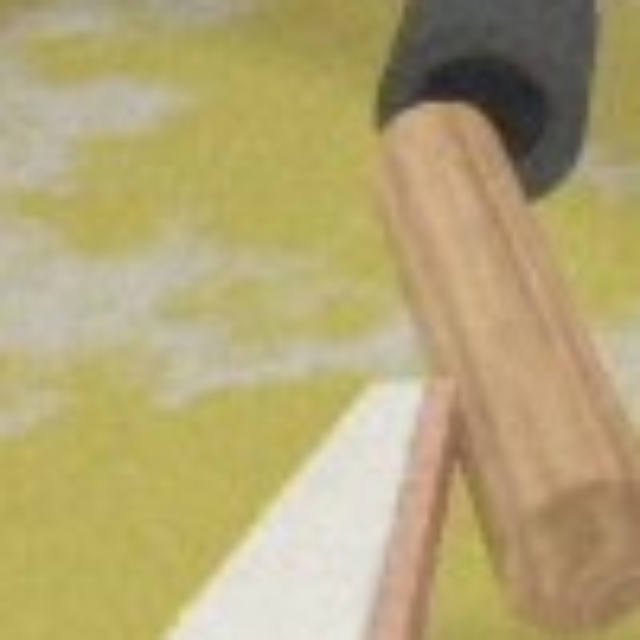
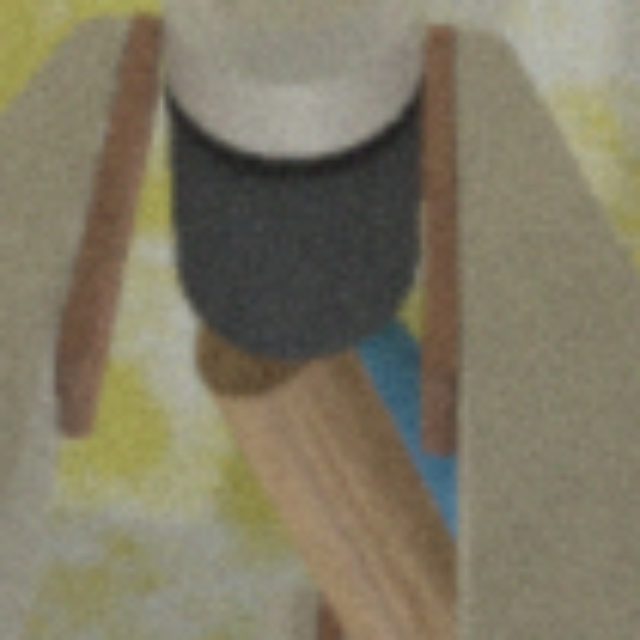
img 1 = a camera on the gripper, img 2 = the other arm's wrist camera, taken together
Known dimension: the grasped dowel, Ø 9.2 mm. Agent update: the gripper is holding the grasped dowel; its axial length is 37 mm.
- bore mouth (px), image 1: x=480, y=119
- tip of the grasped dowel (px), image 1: x=433, y=162
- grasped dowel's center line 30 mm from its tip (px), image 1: x=550, y=462
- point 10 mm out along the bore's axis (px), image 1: x=461, y=202
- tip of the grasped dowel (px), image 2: x=260, y=328
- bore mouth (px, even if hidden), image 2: x=297, y=244
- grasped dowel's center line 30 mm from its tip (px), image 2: x=417, y=618
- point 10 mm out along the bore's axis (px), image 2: x=298, y=352
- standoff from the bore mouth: 7 mm
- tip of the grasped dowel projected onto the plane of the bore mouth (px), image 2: x=258, y=254
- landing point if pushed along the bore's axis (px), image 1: x=447, y=107
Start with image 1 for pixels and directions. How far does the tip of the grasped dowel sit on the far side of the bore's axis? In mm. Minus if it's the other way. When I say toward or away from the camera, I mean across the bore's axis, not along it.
0
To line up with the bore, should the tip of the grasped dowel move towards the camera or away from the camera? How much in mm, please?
0 mm
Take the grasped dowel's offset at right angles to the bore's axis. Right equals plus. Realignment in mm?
2 mm
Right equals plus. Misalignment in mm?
-2 mm
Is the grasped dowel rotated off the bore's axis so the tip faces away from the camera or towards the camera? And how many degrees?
away, 5.6°
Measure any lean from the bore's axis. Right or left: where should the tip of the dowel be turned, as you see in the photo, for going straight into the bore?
right
